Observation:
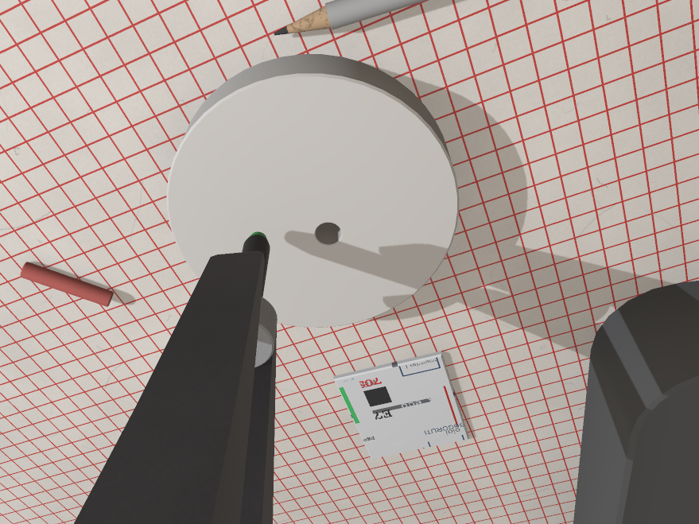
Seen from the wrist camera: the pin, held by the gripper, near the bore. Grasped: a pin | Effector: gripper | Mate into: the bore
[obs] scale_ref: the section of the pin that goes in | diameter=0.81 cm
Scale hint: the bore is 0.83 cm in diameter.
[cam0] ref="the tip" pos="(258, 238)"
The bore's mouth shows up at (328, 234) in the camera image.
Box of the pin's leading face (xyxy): [250, 231, 266, 245]
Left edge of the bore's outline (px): (315, 232)
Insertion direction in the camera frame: [0.02, -0.60, 0.80]
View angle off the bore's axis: 33°
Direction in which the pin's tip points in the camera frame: [0.02, -0.60, 0.80]
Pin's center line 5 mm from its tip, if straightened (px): (256, 247)
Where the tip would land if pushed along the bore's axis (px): (260, 227)
